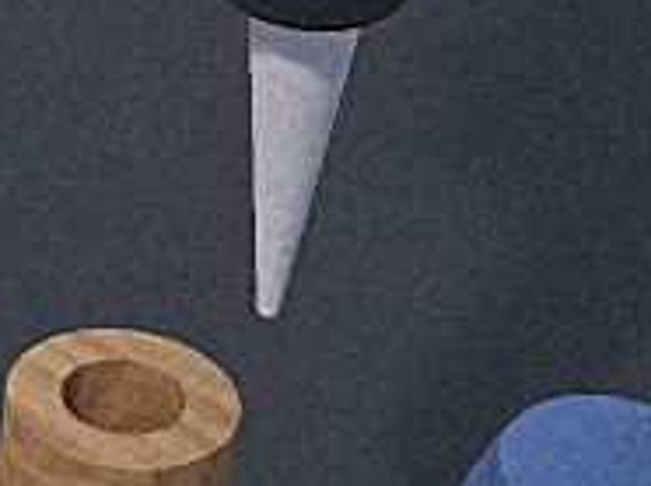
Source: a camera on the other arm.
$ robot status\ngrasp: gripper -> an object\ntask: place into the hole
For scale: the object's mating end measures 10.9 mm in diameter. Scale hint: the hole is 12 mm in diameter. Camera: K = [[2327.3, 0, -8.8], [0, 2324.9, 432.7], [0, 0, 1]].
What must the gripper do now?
Tilt the object's tail end 2 deg right, pivoting on its tip. Move the object 12.6 mm left and 16.4 mm toward the camera. Then push it straight in.
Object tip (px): (268, 310)
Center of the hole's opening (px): (123, 396)
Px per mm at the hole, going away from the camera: 6.2
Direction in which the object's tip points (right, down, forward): [-0.03, 0.79, 0.61]
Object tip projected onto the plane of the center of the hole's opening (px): (266, 320)
